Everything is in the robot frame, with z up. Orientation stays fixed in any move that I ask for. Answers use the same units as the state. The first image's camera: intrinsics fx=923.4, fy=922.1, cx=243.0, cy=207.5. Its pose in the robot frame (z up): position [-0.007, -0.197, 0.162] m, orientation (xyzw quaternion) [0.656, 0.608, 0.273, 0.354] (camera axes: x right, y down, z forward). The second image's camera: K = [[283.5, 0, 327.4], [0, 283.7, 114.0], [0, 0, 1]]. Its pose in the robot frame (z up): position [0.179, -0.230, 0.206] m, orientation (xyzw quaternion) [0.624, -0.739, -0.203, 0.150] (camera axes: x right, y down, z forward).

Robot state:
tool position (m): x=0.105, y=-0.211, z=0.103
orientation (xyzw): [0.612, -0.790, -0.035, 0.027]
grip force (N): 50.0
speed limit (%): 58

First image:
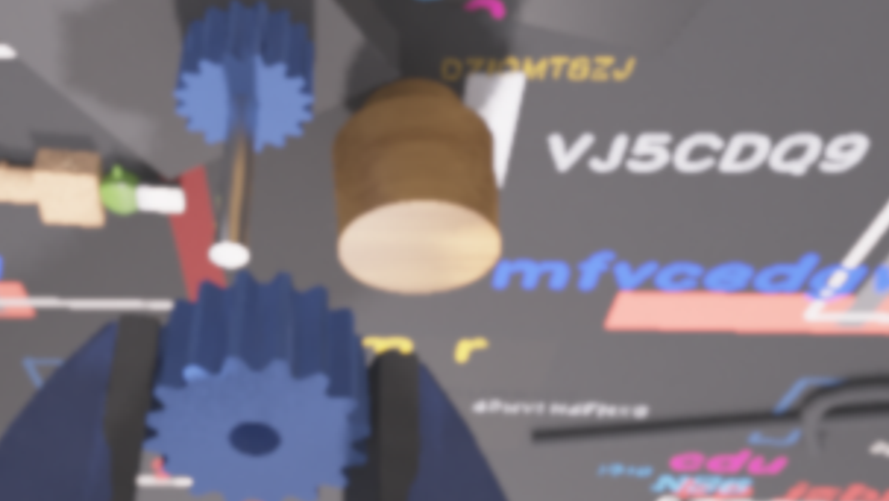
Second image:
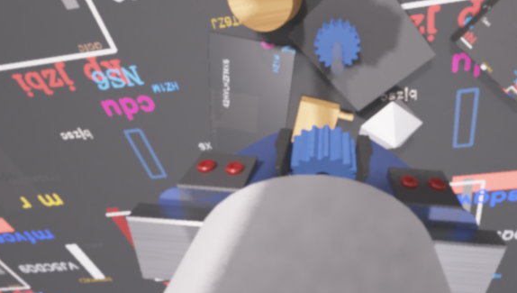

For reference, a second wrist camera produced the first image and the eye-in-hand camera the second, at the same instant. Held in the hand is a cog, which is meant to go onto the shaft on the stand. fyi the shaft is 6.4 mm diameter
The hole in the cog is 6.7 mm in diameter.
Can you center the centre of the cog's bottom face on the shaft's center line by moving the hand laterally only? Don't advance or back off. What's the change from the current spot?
x=0.024, y=-0.010, z=0.000
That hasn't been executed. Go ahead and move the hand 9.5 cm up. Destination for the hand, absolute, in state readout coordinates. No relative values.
x=0.105, y=-0.211, z=0.198
